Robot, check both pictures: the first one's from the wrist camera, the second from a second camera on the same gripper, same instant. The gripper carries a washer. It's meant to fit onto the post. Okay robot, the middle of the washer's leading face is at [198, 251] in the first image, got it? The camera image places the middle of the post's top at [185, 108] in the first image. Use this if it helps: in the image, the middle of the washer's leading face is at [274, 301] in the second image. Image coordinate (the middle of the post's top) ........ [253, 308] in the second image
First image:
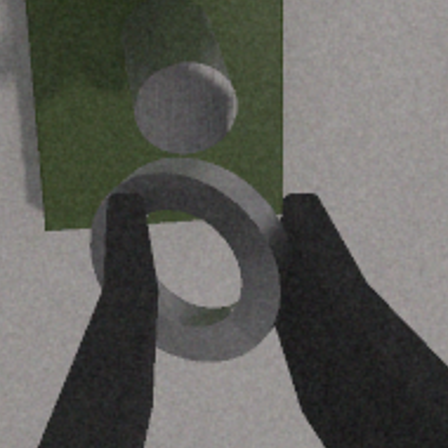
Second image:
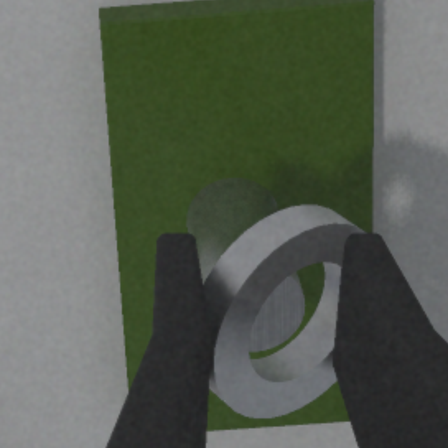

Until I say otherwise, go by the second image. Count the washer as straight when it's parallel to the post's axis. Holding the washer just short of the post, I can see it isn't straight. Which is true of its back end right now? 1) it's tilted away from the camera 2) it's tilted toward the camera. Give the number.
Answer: 1
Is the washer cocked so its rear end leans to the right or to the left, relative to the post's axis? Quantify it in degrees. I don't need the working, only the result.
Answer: Right, 30.1°
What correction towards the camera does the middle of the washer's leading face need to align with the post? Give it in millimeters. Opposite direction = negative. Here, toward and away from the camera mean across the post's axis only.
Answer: -14
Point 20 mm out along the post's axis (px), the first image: [202, 169]
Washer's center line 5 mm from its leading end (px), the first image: [184, 265]
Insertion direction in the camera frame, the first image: [0.00, -0.40, 0.92]
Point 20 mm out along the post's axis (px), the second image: [270, 384]
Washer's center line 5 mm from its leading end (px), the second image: [297, 318]
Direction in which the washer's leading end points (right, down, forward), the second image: [-0.53, -0.37, 0.76]
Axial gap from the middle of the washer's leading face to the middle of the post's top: 20 mm
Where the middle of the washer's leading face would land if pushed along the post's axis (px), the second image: [256, 231]
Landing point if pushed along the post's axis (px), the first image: [183, 185]
